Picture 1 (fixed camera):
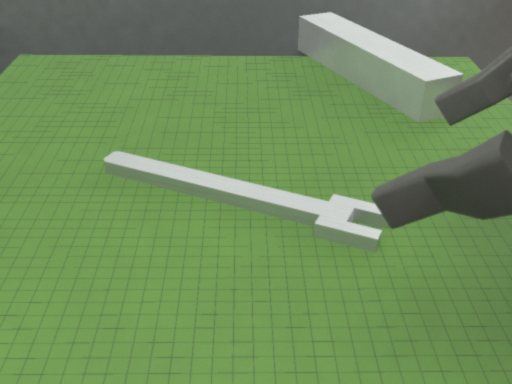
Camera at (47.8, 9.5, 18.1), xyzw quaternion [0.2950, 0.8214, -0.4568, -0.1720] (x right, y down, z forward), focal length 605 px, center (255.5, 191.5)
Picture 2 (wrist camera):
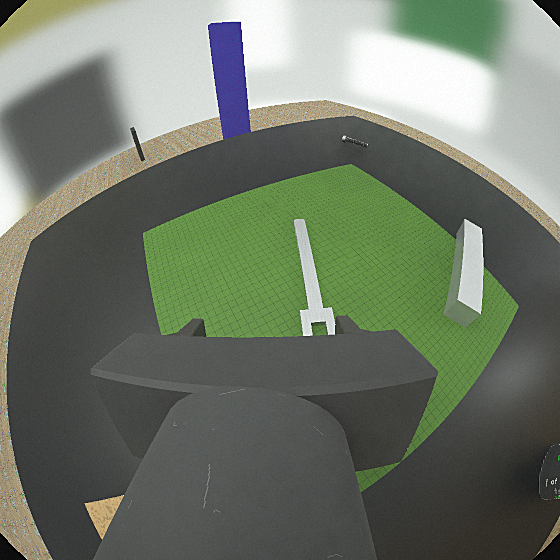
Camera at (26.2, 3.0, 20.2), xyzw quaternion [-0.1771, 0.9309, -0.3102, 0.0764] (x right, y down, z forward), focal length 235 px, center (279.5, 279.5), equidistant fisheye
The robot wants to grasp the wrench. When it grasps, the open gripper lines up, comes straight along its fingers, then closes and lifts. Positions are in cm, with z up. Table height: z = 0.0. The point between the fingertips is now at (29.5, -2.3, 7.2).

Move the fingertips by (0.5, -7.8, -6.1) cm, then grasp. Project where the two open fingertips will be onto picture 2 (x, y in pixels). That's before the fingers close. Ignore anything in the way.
(259, 288) and (339, 285)

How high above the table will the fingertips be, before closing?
1.1 cm

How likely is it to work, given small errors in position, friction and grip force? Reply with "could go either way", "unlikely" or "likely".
likely

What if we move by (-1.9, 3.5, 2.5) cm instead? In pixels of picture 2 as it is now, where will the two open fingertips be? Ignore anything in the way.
(187, 380) and (363, 378)

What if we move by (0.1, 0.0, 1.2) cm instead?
(197, 319) and (336, 316)

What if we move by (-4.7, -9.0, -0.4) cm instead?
(319, 253) and (409, 252)

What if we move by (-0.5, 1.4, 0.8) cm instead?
(196, 345) and (338, 343)
